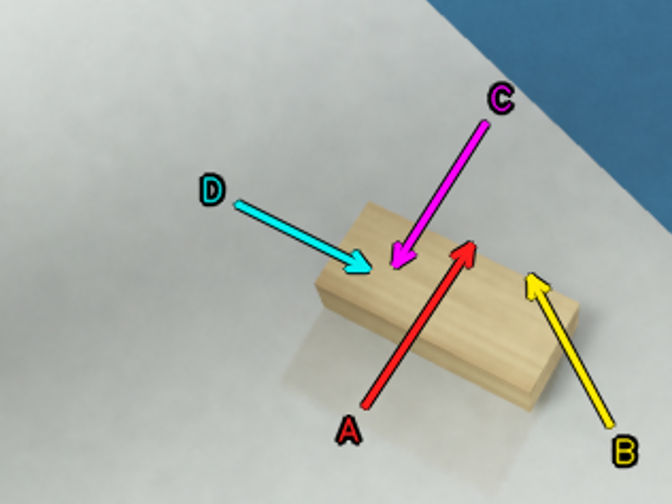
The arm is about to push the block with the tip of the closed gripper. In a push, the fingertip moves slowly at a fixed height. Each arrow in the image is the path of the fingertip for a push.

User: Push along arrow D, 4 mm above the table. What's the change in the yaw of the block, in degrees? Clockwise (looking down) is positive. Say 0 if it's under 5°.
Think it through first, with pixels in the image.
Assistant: The push goes from [238, 204] to [366, 268].
In the image, it goes mostly right.
The center of mass is at [448, 305]. Projected to the push's height, it's at [449, 309].
The push's line passes through the center of mass.
Pushing right, through the center of mass, slides it with almost no turn.
Answer: 0
